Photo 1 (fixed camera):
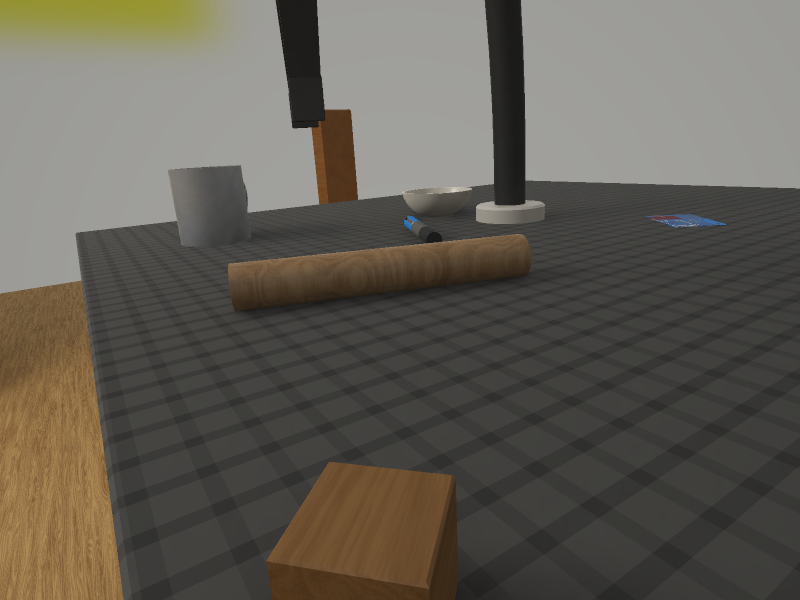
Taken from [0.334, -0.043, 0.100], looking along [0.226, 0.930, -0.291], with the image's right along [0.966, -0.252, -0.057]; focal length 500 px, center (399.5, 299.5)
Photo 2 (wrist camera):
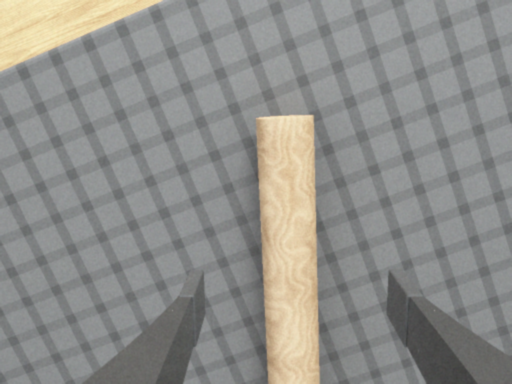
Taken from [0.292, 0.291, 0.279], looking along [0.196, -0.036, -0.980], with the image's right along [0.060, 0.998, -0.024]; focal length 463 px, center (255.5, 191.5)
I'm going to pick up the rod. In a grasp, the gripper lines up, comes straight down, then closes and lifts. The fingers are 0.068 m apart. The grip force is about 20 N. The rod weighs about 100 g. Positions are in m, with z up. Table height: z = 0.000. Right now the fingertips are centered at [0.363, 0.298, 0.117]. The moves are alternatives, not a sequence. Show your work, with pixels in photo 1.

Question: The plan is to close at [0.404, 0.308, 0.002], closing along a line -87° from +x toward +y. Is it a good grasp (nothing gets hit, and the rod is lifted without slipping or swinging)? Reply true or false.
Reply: Open fingertips: [367, 276] and [392, 298]
Their height above the table: 0.002 m
Way in: clear.
The fingers overlap it by 0.030 m from their tips.
Width at the pads: 0.032 m
Once gripped, the pads press on it head-on.
Weight: about 100 g
Center of mass: [385, 270], 0.003 m horizontally from the middle of where it's gripped
The pads can hold that.
Answer: true

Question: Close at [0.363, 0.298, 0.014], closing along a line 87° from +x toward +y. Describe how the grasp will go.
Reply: Open fingertips: [320, 270] and [326, 293]
Their height above the table: 0.014 m
Way in: clear.
The fingers overlap it by 0.018 m from their tips.
Width at the pads: 0.032 m
Once gripped, the pads press on it head-on.
Weight: about 100 g
Center of mass: [385, 270], 0.045 m horizontally from the middle of where it's gripped
The pads can hold that.
Answer: It's held firmly, and lifts cleanly.

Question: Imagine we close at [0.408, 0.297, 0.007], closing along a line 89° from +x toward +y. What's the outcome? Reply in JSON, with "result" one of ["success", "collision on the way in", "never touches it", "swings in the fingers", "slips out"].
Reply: Open fingertips: [378, 272] and [398, 295]
Their height above the table: 0.007 m
Way in: clear.
The fingers overlap it by 0.025 m from their tips.
Width at the pads: 0.032 m
Once gripped, the pads press on it head-on.
Weight: about 100 g
Center of mass: [385, 270], 0.001 m horizontally from the middle of where it's gripped
The pads can hold that.
Answer: {"result": "success"}

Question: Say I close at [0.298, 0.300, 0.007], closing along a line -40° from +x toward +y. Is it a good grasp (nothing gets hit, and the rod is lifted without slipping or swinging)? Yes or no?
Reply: Open fingertips: [191, 297] and [267, 305]
Their height above the table: 0.007 m
Way in: a finger hits the rod at [274, 285].
Answer: No

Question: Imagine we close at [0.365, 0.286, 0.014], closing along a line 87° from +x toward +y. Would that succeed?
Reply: Open fingertips: [324, 273] and [331, 298]
Their height above the table: 0.014 m
Way in: clear.
The fingers overlap it by 0.018 m from their tips.
Width at the pads: 0.033 m
Once gripped, the pads press on it about 5° from head-on.
Weight: about 100 g
Center of mass: [385, 270], 0.043 m horizontally from the middle of where it's gripped
The pads can hold that.
Answer: Yes

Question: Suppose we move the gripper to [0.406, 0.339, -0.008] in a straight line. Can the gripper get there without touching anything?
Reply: Path of the gripper's tip: [307, 124] to [373, 289]
Height above the table: 0.117 m to -0.008 m
After 0.097 m, a finger hits the rod at [350, 257].
Answer: No
